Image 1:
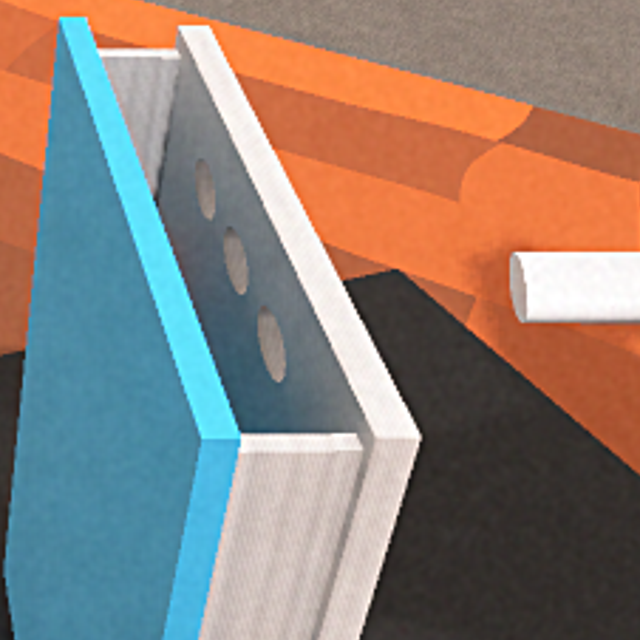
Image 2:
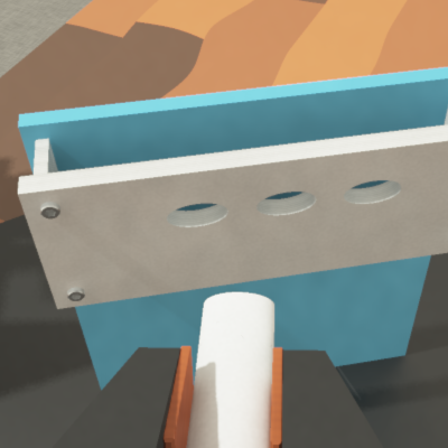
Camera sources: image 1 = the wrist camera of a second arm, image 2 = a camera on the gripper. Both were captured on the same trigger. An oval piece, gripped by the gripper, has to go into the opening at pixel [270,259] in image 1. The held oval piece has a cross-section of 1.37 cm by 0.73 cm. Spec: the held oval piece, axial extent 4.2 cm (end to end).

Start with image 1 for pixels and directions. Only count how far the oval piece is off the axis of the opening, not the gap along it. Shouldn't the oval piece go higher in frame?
Yes
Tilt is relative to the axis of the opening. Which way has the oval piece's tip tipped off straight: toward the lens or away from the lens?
Away from the lens, by 14°.
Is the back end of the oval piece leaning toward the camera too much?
Yes
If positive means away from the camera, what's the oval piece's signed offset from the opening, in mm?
-15.9 mm
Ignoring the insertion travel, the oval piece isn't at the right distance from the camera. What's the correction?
Move it farther from the camera.
